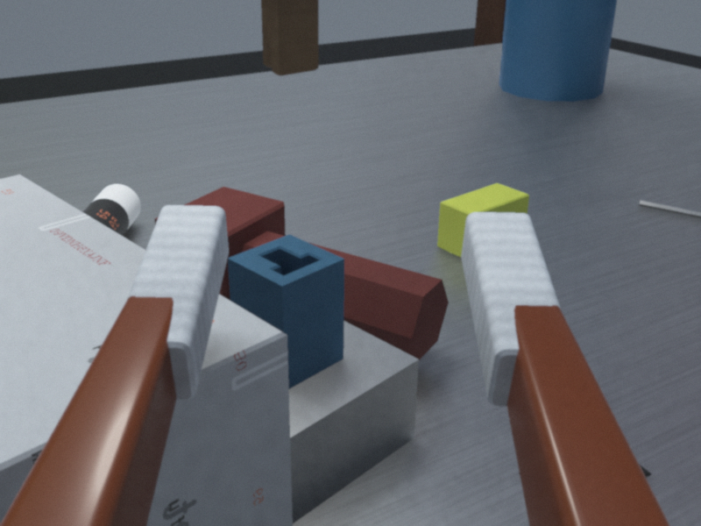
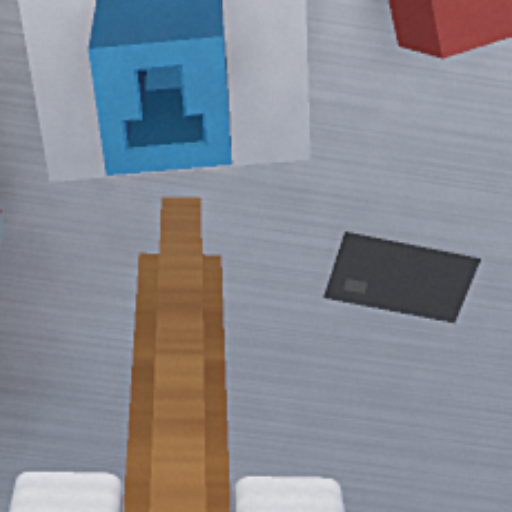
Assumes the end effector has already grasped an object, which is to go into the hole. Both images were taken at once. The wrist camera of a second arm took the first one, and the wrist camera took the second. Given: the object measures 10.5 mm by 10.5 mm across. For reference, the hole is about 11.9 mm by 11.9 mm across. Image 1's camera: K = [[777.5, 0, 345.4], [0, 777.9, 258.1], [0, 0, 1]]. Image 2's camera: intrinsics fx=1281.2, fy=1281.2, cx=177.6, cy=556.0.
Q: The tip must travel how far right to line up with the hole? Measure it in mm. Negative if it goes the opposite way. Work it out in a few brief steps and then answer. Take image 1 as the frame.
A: Tip at (285, 69), hole at (286, 258)
Gap along the axis ≈ 44.8 mm
Pushed straight in, it lands at (290, 251)
Its miss has a component of 4.3 px right
Scale that way ≈ 4.09 px/mm
Offset = 4.3 / 4.09 = 1.1 mm
So: -1.1
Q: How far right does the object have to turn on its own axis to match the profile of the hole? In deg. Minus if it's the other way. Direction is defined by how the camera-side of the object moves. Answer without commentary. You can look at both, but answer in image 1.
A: 7
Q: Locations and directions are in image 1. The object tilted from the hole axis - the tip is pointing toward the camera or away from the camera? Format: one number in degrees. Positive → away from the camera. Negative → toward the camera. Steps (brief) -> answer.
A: Tip at (285, 69)
10 mm back along its center line: (284, 23)
If it were straight, that would be at (284, 23)
The difference has a component of 0.0 px away from the camera
At about 0.79 px/mm, that's 0.0 / 0.79 = 0.0 mm
Its tail end leans asin(0.0 / 10) = 0° that way
So: 0
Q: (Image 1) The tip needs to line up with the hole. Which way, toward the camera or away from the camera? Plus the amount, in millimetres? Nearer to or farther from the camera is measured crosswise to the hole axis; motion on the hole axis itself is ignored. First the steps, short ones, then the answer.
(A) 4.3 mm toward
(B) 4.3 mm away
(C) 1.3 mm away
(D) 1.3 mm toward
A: Image 1: tip at (285, 69), hole at (286, 258)
Image 2: tip at (180, 233), hole at (162, 108)
Let g be the gap along the axis, d the offset away from image 1's camera, and s the offset to the right in image 1
s ≈ 1.1 mm
In image 1 it looks 42.0 mm out along the axis: 0.9 g + 0.44 d = 42.0
In image 2 it looks 14.6 mm out along the axis: 0.39 g - 0.78 d + 0.49 s = 14.6
Solving: g = 44.6 mm, d = 4.3 mm
So: A
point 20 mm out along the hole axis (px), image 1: (283, 180)
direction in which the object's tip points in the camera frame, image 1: [-0.01, 0.90, 0.44]
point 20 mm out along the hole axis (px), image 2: (159, 166)
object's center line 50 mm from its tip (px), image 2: (177, 483)
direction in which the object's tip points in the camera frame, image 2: [0.01, -0.67, 0.74]
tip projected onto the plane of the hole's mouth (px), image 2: (183, 91)
